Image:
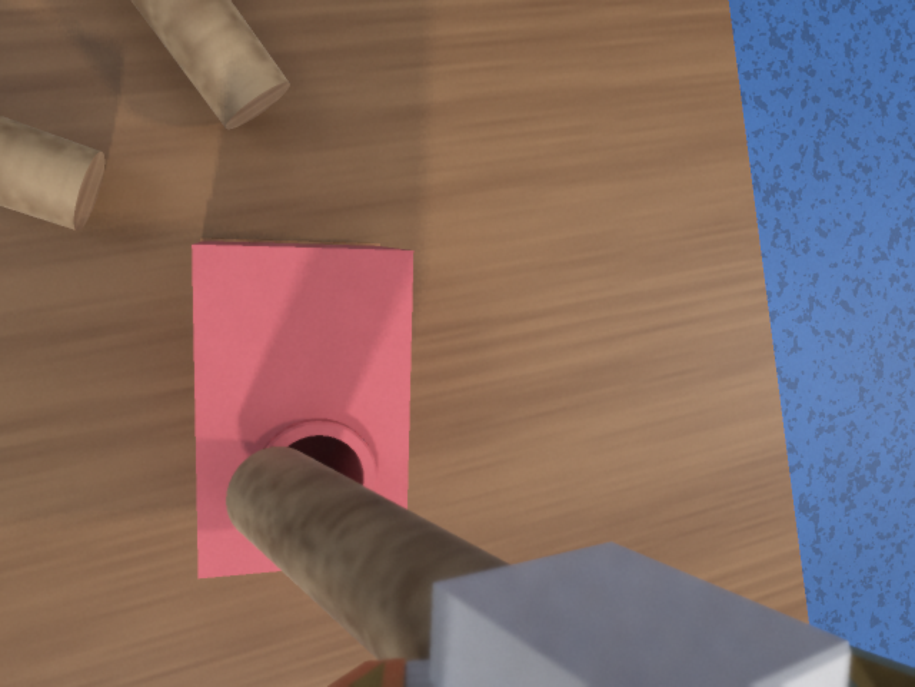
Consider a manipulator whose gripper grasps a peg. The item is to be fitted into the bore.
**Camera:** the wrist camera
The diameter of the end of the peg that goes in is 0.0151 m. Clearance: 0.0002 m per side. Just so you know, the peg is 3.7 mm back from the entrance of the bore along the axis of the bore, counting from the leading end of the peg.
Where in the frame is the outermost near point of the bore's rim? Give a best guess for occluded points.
[308, 436]

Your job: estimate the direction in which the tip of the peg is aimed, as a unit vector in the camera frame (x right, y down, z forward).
[-0.57, -0.09, 0.82]

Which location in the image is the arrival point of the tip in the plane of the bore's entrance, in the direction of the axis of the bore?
[272, 485]

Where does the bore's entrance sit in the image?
[317, 481]

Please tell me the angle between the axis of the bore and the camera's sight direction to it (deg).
20

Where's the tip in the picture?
[273, 493]

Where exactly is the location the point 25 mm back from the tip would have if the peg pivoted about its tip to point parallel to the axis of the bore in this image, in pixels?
[282, 561]

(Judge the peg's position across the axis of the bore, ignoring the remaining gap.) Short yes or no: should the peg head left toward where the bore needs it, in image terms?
No

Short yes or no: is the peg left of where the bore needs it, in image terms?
Yes

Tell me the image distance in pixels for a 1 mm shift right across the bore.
6.2

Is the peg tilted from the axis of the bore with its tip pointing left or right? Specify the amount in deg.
18 degrees left

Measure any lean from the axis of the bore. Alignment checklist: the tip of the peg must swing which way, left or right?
right
